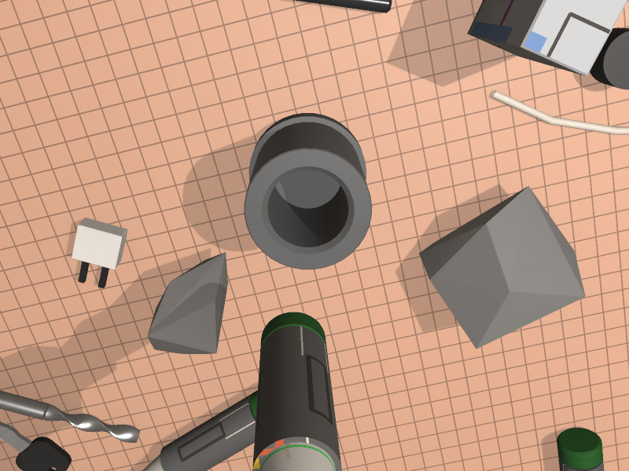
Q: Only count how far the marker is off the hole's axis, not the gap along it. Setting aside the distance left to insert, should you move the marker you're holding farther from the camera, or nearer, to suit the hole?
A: Nearer

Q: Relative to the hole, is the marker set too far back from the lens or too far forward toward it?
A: Too far back from the lens, 29.5 mm.

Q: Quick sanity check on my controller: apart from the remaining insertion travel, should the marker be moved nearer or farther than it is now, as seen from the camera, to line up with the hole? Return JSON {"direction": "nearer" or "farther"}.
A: {"direction": "nearer"}

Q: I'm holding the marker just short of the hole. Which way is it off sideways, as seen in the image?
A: Left.

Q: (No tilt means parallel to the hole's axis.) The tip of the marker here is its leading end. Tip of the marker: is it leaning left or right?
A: Left.
